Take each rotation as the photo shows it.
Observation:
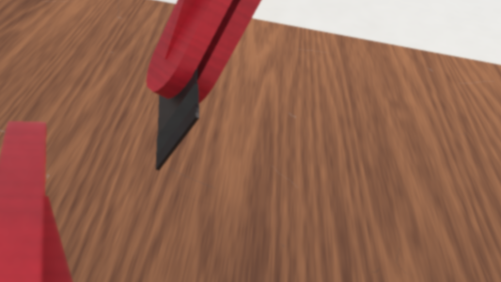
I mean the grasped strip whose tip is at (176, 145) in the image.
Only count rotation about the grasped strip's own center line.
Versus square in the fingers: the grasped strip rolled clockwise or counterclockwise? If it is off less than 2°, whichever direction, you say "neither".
counterclockwise

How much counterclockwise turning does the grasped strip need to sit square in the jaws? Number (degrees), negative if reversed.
-5
